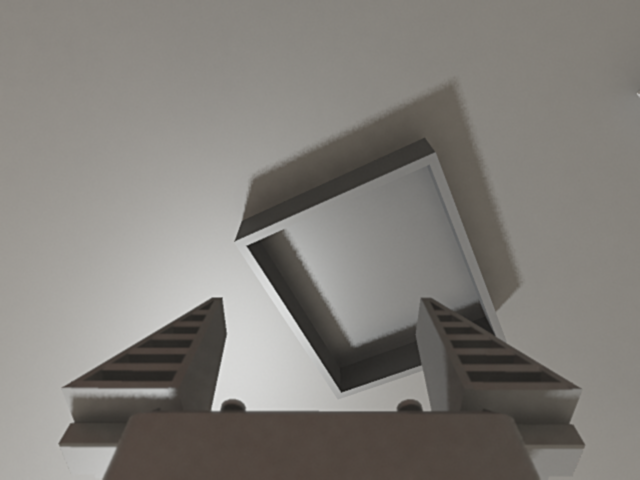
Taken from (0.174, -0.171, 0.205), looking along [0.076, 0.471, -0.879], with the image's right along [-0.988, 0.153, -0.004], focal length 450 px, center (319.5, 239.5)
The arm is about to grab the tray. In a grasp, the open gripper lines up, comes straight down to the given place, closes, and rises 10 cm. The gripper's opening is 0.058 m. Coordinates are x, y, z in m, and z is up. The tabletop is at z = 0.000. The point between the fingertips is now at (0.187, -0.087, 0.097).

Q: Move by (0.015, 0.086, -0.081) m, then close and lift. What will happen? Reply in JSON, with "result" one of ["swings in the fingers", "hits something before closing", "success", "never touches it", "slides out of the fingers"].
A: {"result": "success"}

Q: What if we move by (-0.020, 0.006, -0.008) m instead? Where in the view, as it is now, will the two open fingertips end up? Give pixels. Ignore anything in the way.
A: (295, 308) and (476, 309)

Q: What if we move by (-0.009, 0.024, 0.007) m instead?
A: (267, 388) and (453, 389)

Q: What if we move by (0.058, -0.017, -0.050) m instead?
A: (94, 219) and (242, 220)

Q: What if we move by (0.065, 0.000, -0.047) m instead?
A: (91, 262) and (234, 263)
